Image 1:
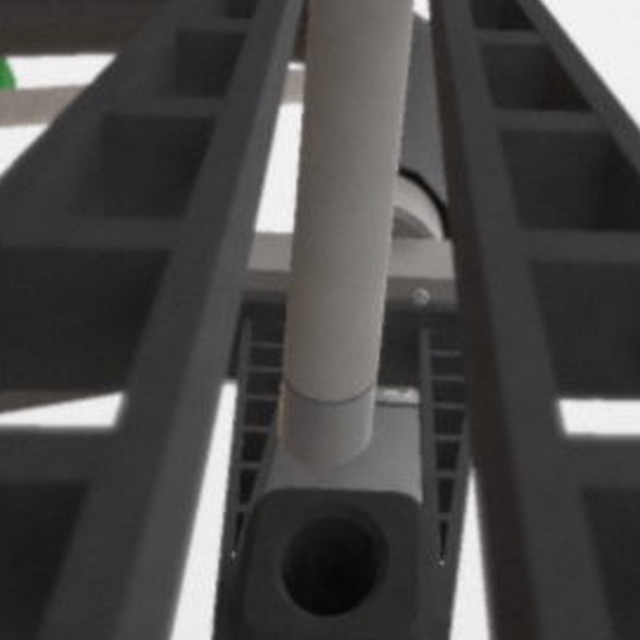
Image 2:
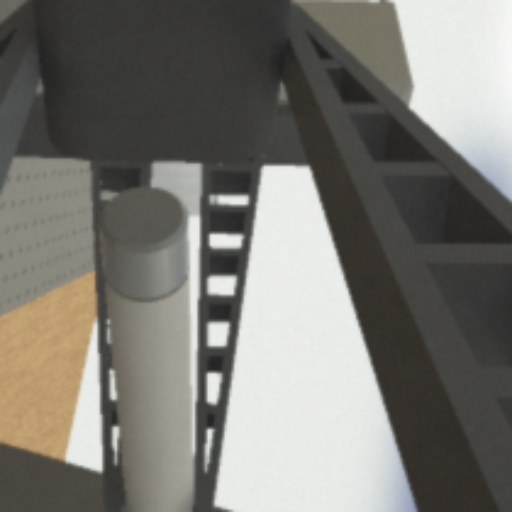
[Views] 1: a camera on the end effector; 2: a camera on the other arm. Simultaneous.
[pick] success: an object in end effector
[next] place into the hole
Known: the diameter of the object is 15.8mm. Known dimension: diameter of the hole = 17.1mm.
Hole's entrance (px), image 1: (330, 557)
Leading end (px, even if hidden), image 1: (324, 433)
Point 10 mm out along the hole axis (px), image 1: (332, 516)
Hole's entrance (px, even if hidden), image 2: (156, 100)
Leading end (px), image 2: (143, 214)
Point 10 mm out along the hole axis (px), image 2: (155, 142)
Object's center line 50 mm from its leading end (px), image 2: (153, 386)
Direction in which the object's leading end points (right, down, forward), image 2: [-0.01, -0.83, -0.56]
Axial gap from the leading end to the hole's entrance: 26 mm
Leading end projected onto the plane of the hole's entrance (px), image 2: (143, 112)
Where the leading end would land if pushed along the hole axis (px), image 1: (321, 541)

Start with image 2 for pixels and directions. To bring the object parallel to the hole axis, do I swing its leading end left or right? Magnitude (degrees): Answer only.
Right, 2°

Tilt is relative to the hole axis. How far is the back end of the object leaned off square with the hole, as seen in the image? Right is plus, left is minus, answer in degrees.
2°

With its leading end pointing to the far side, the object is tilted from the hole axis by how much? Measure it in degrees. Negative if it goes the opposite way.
7

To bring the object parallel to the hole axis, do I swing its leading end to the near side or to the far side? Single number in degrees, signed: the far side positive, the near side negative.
-7

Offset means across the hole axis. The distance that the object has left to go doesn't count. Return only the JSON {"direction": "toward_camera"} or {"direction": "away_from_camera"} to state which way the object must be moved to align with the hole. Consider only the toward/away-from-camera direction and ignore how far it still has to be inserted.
{"direction": "away_from_camera"}

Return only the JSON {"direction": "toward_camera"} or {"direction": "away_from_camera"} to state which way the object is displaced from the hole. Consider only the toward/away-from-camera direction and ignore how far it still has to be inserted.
{"direction": "toward_camera"}
